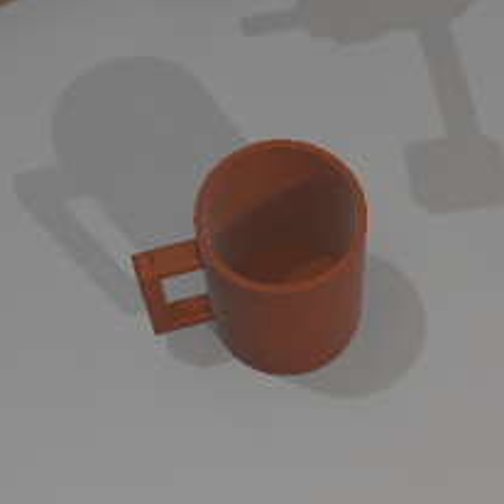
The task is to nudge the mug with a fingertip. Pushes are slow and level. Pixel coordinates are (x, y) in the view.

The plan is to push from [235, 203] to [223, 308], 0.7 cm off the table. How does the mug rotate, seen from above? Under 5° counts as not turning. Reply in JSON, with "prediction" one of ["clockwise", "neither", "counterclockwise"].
{"prediction": "counterclockwise"}
